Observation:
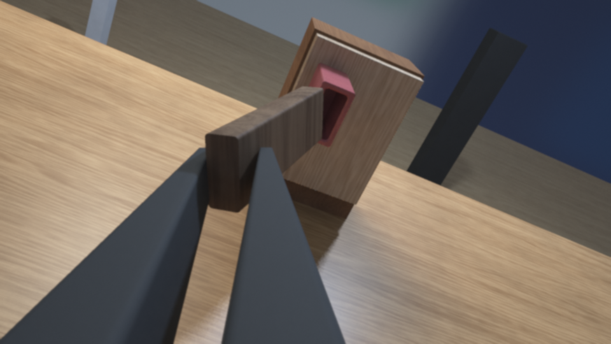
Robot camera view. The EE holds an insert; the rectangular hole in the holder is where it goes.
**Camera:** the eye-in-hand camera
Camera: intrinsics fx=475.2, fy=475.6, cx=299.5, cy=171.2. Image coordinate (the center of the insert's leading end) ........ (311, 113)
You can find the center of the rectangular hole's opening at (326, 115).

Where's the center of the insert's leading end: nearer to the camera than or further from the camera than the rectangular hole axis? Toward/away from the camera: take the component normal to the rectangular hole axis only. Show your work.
Tip at (311, 113), rectangular hole at (326, 115)
Gap along the axis ≈ 15.3 mm
Pushed straight in, it lands at (310, 103)
Its miss has a component of 14.3 px nearer to the camera
Scale that way ≈ 1.77 px/mm
Offset = 14.3 / 1.77 = 8.1 mm
=> nearer
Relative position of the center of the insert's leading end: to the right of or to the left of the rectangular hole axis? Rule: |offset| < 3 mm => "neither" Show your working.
Tip at (311, 113), rectangular hole at (326, 115)
Gap along the axis ≈ 15.3 mm
Pushed straight in, it lands at (310, 103)
Its miss has a component of 14.7 px to the left
Scale that way ≈ 1.87 px/mm
Offset = 14.7 / 1.87 = 7.9 mm
=> left
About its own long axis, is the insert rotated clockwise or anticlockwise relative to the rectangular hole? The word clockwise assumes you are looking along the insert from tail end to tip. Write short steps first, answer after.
Across its tip, its midline runs from (310, 138) to (311, 87)
Matched to the rectangular hole, that would run from (301, 135) to (321, 90)
So it's rolled about 23° anticlockwise
=> anticlockwise
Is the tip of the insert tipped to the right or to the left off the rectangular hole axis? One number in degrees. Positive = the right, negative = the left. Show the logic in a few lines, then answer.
Tip at (311, 113)
50 mm back along its center line: (273, 139)
If it were straight, that would be at (316, 154)
The difference has a component of 39.7 px to the left
At about 2.43 px/mm, that's 39.7 / 2.43 = 16.3 mm
Its tail end leans asin(16.3 / 50) = 19° that way, so its tip points to the right
=> +19
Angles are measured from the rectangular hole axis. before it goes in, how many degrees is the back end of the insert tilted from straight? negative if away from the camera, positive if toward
+10°
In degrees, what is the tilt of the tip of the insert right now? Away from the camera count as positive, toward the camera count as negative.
+10°
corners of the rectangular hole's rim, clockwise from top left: (326, 87), (348, 97), (327, 141), (305, 133)
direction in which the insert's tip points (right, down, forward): [0.33, -0.32, 0.89]
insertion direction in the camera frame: [-0.02, -0.45, 0.89]
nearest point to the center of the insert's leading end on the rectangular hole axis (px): (329, 125)
